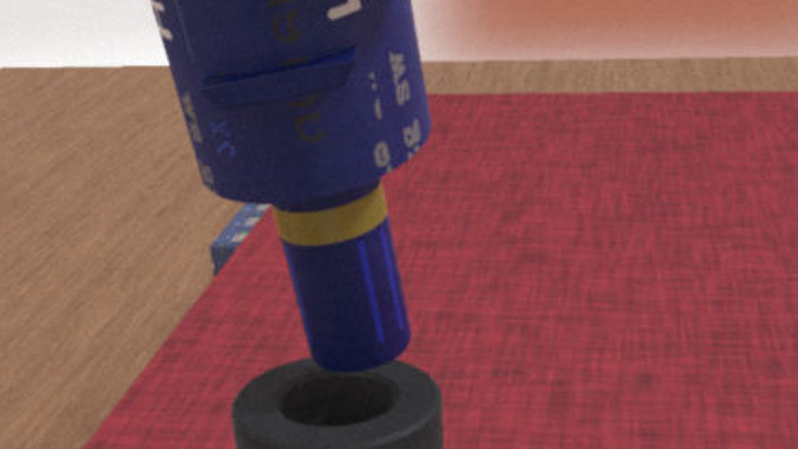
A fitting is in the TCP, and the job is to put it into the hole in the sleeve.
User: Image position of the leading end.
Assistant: [361, 347]

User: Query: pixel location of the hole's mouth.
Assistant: [336, 396]

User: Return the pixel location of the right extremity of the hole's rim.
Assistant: [394, 392]

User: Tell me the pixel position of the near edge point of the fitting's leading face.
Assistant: [364, 370]

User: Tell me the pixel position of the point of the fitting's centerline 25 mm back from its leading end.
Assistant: [296, 61]

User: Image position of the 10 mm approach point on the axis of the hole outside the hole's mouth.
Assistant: [327, 289]

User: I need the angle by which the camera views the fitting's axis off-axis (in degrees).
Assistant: 62°

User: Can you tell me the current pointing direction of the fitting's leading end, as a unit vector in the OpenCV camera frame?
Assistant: [0.18, 0.81, 0.56]

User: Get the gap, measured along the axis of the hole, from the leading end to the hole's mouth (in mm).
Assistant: 4 mm

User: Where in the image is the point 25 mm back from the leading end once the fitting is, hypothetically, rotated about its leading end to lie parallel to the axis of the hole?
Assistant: [341, 49]

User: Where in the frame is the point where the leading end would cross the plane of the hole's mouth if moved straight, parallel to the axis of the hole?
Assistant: [364, 385]

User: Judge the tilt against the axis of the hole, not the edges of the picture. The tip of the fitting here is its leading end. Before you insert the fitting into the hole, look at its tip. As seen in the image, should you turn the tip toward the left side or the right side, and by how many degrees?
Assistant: The left side, 8 degrees

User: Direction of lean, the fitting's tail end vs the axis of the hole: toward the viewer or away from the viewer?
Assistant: toward

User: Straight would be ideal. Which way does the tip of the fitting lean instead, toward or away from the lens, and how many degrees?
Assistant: Away from the lens, 4°

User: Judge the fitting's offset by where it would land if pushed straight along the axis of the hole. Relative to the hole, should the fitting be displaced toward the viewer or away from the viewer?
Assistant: Toward the viewer
